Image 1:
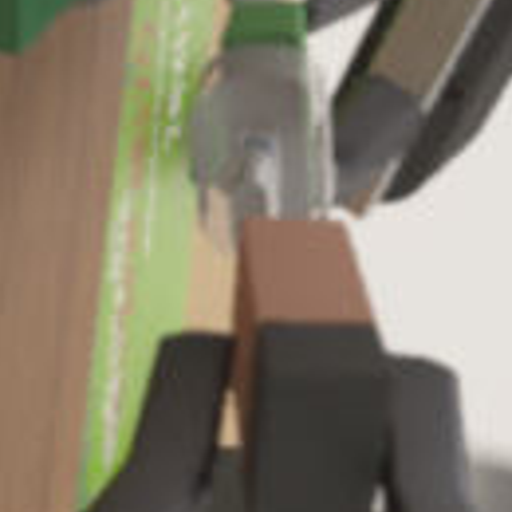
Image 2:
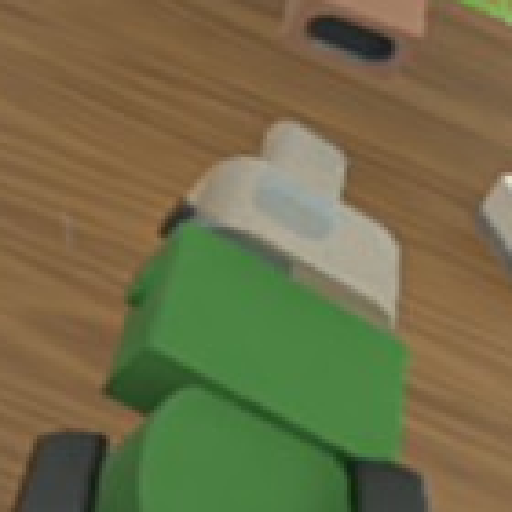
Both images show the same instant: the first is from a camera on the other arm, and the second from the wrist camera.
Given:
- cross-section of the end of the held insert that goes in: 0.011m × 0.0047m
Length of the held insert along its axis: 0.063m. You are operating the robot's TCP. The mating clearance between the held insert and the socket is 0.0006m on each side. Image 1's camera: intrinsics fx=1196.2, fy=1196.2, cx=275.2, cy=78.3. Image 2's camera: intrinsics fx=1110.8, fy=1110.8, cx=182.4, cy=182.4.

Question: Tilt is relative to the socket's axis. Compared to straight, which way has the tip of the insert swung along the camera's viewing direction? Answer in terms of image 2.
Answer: Away from the camera
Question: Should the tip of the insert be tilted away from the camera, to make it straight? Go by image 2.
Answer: No
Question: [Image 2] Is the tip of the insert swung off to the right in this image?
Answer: Yes.
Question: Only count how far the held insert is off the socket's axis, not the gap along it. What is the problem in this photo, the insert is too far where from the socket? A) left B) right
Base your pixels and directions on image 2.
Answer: A
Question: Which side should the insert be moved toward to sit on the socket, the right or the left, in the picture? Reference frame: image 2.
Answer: right
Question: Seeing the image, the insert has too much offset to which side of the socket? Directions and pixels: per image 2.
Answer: The left
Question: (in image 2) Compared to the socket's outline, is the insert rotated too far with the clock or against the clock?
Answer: with
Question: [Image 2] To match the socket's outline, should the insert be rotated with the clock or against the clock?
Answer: against
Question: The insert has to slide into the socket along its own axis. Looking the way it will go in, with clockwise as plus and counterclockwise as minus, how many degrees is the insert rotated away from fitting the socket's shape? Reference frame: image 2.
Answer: +8.7°
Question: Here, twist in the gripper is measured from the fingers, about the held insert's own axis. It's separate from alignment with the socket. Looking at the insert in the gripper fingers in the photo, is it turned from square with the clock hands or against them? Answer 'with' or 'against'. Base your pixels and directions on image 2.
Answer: with
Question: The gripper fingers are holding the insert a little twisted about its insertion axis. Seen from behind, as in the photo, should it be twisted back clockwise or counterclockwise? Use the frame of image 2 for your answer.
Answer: Counterclockwise
